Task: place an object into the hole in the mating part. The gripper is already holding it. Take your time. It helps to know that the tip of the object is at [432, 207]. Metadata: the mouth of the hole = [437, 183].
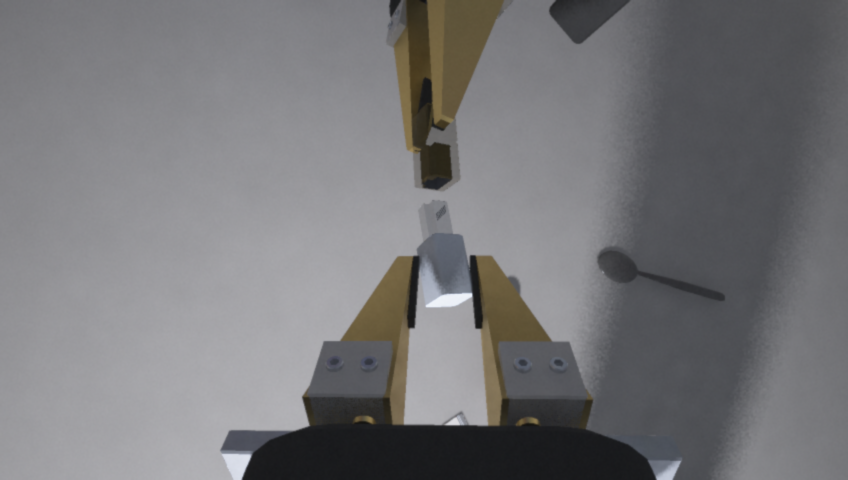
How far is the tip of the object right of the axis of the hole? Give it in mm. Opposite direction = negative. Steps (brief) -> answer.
Leading end at [432, 207], hole at [437, 183]
Gap along the axis ≈ 9.8 mm
Pushed straight in, it lands at [431, 184]
Its miss has a component of 5.8 px left
Scale that way ≈ 2.47 px/mm
Offset = 5.8 / 2.47 = 2.3 mm
Answer: -2.3
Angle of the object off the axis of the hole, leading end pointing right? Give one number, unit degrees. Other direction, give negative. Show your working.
Leading end at [432, 207]
30 mm back along its center line: [445, 278]
If it were straight, that would be at [437, 281]
The difference has a component of 8.4 px right
At about 2.65 px/mm, that's 8.4 / 2.65 = 3.2 mm
Its rear end leans asin(3.2 / 30) = 6° that way, so its leading end points left
Answer: -6
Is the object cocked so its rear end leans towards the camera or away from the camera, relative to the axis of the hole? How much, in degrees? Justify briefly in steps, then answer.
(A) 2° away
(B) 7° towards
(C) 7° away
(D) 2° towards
If it were straight, the object would be seen about 71° from end-on
It's seen about 64° from end-on
Its rear end leans 71 - 64 = 7° towards the camera, so its leading end points away from the camera
Answer: B
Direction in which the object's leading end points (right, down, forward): [-0.15, -0.91, 0.37]
